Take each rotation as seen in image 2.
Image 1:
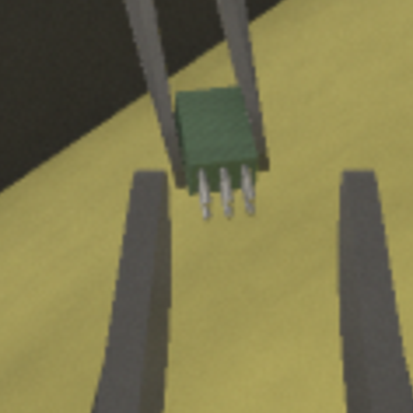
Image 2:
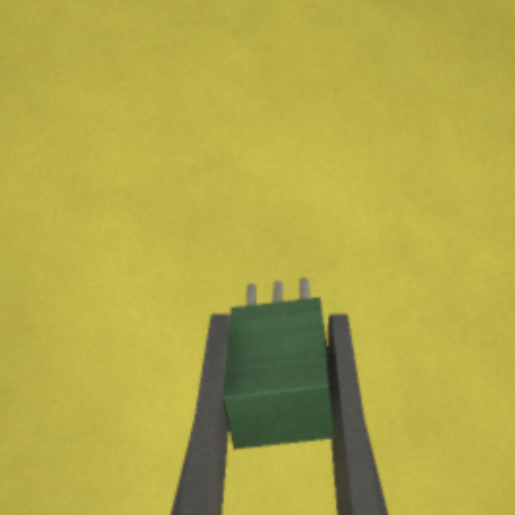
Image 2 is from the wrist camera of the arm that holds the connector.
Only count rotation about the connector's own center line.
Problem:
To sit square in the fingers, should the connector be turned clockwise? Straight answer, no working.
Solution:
Yes

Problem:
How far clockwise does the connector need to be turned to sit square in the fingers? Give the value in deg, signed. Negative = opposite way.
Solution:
8
